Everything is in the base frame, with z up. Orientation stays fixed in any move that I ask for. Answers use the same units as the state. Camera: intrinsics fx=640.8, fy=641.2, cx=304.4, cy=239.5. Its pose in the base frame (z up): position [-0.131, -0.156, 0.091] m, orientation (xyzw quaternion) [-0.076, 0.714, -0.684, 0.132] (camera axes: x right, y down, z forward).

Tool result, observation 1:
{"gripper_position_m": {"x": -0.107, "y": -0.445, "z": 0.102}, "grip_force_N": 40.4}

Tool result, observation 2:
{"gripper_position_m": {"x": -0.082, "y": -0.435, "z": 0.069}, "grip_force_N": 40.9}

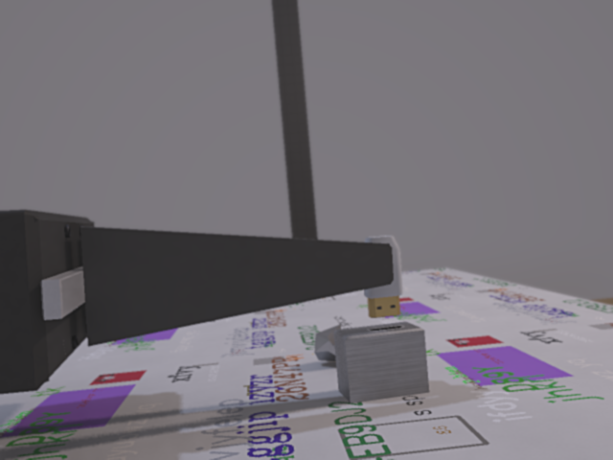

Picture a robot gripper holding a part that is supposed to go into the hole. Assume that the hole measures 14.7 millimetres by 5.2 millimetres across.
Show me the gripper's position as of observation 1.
{"x": -0.107, "y": -0.445, "z": 0.102}

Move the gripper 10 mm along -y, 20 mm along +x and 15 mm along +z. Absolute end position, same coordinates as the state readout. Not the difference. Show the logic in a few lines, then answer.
Now at {"x": -0.082, "y": -0.435, "z": 0.069}
Move by {"x": 0.020, "y": -0.010, "z": 0.015}
x: -0.082 + 0.020 = -0.062
y: -0.435 - 0.010 = -0.445
z: 0.069 + 0.015 = 0.084
So: {"x": -0.062, "y": -0.445, "z": 0.084}
